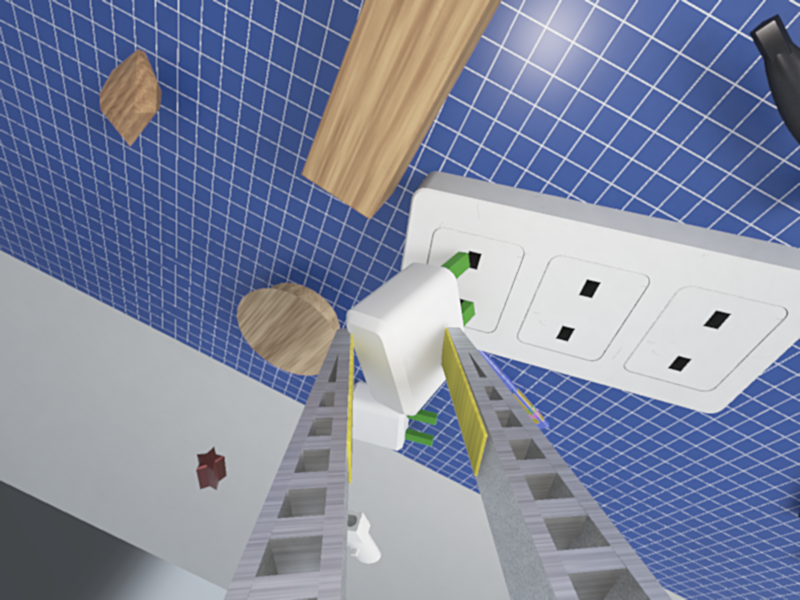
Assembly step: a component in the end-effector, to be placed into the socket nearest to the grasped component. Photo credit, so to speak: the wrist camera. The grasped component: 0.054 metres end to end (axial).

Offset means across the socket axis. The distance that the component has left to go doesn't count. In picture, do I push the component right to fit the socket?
No
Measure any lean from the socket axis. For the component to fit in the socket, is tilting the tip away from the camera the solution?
Yes
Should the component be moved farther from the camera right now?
Yes
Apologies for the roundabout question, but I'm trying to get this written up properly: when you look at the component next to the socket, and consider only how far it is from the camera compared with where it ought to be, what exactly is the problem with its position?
It's too close to the camera
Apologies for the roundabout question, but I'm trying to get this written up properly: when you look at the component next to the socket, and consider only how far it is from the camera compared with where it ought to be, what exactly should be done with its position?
Move it farther from the camera
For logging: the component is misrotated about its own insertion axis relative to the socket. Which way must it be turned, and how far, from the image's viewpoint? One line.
clockwise 20 degrees
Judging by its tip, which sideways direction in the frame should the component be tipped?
Left
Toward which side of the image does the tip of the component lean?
Right
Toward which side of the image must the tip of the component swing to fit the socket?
Left
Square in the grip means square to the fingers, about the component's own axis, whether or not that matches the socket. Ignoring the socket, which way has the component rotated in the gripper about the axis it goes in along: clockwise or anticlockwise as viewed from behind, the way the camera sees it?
anticlockwise
